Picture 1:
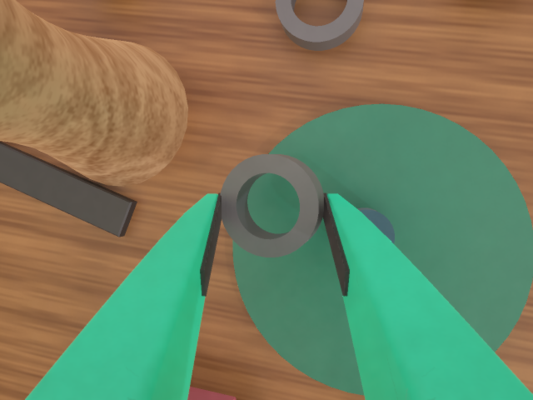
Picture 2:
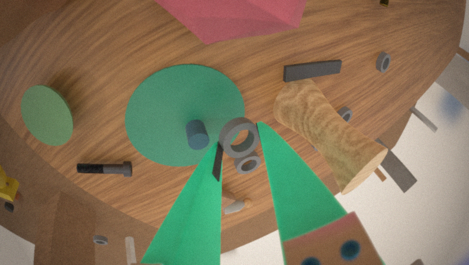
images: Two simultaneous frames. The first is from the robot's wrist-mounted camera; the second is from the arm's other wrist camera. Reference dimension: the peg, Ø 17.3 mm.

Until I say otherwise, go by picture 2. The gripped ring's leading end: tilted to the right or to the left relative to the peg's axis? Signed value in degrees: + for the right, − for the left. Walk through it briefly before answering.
Leading end at x=237, y=134
10 mm back along its center line: x=242, y=141
If it were straight, that would be at x=241, y=143
The difference has a component of 1.4 px to the right
At about 1.33 px/mm, that's 1.4 / 1.33 = 1.1 mm
Its tail end leans asin(1.1 / 10) = 6° that way, so its leading end points to the left
=> -6
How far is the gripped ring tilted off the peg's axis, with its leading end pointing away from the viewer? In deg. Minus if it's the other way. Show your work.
Leading end at x=237, y=134
10 mm back along its center line: x=242, y=141
If it were straight, that would be at x=241, y=143
The difference has a component of 1.0 px toward the viewer
At about 0.9 px/mm, that's 1.0 / 0.9 = 1.1 mm
Its tail end leans asin(1.1 / 10) = 6° that way, so its leading end points away from the viewer
=> 6
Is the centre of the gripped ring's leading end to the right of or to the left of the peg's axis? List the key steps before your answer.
Leading end at x=237, y=134, peg at x=198, y=142
Gap along the axis ≈ 5.4 mm
Pushed straight on, it lands at x=234, y=130
Its miss has a component of 37.7 px to the right
Scale that way ≈ 1.25 px/mm
Offset = 37.7 / 1.25 = 30.2 mm
=> Right
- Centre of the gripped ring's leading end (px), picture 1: x=276, y=202
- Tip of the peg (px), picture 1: x=366, y=236
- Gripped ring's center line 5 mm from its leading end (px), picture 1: x=272, y=204
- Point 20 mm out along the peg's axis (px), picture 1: x=370, y=243
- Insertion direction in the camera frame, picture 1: [0.18, -0.01, 0.98]
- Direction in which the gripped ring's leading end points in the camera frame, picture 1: [0.30, -0.10, 0.95]
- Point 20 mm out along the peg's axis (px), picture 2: x=204, y=160
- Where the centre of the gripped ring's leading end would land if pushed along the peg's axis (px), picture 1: x=279, y=202
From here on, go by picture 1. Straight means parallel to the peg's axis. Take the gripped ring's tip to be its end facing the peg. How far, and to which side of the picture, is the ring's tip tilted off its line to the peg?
8° to the right
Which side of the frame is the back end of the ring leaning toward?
Left
